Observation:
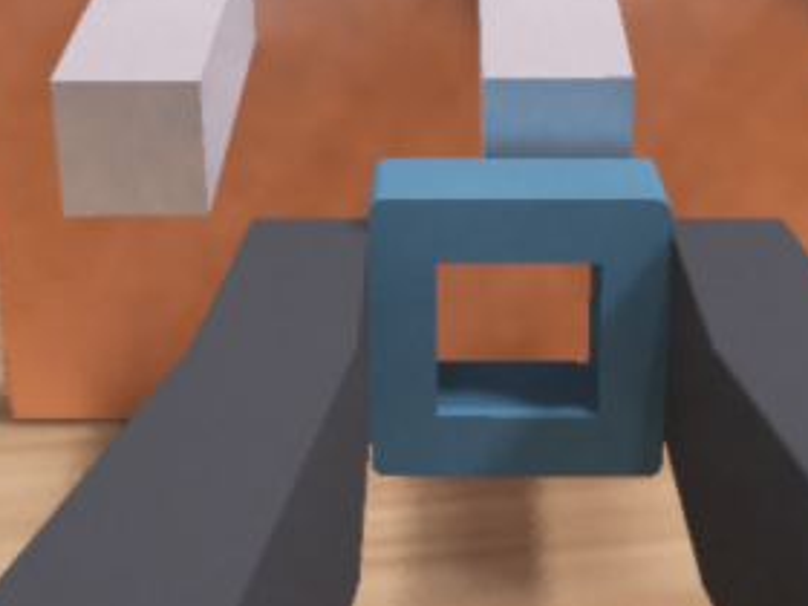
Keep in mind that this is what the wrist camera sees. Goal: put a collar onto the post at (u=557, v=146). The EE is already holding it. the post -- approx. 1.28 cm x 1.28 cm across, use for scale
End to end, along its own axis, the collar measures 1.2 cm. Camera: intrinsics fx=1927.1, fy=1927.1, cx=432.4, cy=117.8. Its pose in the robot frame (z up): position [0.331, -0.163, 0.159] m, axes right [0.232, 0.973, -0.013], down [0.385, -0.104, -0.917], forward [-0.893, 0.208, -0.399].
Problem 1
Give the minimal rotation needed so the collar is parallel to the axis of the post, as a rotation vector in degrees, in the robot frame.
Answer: [2, 7, 0]
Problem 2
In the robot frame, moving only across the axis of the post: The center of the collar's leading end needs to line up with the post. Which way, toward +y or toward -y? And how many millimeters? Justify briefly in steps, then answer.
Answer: Move to the right ≈ 4.8 mm, along [0.24, 0.97, 0.08]
Move away from the viewer ≈ -12.0 mm, along [0.02, 0.08, -1.00]
y: 4.8 × 0.97 + -12.0 × 0.08 = 3.7 mm
=> +y, 3.7 mm
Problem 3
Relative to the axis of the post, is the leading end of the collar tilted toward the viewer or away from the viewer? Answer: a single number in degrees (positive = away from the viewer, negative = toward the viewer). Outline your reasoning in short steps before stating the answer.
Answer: If it were straight, the collar would be seen about 29° from end-on
It's seen about 21° from end-on
Its back end leans 29 - 21 = 8° toward the viewer, so its leading end points away from the viewer
=> 8
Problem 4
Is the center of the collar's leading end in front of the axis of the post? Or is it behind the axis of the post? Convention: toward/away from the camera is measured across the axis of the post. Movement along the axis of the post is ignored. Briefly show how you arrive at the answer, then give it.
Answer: Leading end at (513,290), post at (557,146)
Gap along the axis ≈ 3.2 mm
Pushed straight on, it lands at (512,273)
Its miss has a component of 123.1 px away from the viewer
Scale that way ≈ 10.28 px/mm
Offset = 123.1 / 10.28 = 12.0 mm
=> behind
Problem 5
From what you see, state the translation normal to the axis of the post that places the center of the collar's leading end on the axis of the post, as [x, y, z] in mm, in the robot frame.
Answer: [0.9, 3.7, 12.3]
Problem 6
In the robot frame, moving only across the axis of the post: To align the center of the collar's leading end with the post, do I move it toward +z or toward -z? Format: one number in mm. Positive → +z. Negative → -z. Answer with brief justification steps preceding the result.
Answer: Move to the right ≈ 4.8 mm, along [0.24, 0.97, 0.08]
Move away from the viewer ≈ -12.0 mm, along [0.02, 0.08, -1.00]
z: 4.8 × 0.08 + -12.0 × -1.0 = 12.4 mm
=> 12.4
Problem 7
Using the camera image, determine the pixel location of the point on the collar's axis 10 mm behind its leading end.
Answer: (517,334)
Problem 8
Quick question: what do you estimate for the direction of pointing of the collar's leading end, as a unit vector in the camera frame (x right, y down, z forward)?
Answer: [0.01, -0.27, 0.96]
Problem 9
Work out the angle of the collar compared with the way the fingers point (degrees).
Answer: 1°
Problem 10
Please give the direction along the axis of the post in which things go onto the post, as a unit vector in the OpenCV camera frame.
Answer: [0.01, -0.40, 0.92]
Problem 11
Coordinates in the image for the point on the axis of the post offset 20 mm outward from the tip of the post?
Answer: (569,253)
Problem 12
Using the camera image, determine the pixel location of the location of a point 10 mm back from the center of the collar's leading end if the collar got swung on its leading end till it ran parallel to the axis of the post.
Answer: (516,348)
